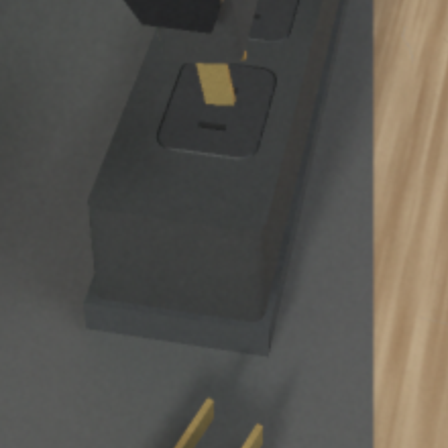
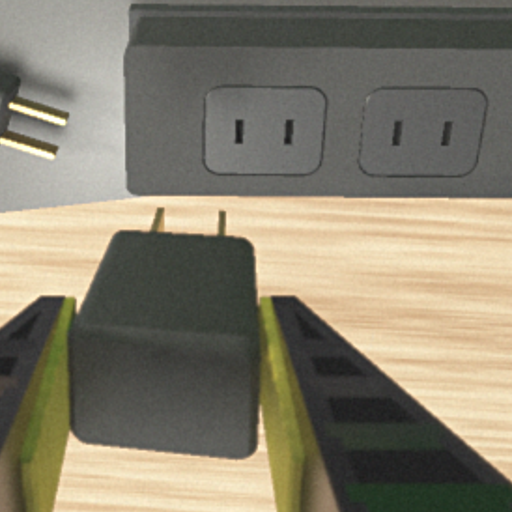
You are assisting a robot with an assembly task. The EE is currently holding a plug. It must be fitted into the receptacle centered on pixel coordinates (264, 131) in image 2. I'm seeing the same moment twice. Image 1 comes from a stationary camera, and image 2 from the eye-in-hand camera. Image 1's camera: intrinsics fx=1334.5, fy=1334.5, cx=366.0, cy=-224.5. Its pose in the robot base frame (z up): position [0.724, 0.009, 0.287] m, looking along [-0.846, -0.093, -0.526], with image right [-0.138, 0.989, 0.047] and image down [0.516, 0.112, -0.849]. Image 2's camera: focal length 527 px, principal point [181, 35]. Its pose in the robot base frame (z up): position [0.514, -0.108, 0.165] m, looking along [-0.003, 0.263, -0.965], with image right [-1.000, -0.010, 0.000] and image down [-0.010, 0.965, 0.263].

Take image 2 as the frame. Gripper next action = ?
Tilt the plug's back end 5° right and 8° to the far side, pivoting on its tip. Shift the plug 20.0 mm right and 3.0 mm to the near side. Then guide it straight in.
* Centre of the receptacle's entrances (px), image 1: [218, 107]
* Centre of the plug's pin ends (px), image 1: [226, 80]
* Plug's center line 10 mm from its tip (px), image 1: [220, 50]
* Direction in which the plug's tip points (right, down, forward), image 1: [0.08, 0.80, 0.60]
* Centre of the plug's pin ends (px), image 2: [191, 222]
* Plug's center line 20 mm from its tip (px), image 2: [181, 280]
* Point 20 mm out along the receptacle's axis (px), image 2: [277, 171]
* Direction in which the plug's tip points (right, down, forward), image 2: [0.11, -0.15, 0.98]
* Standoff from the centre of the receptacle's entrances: 28.8 mm
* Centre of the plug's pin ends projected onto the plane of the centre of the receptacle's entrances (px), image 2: [189, 155]
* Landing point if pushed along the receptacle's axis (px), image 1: [227, 169]
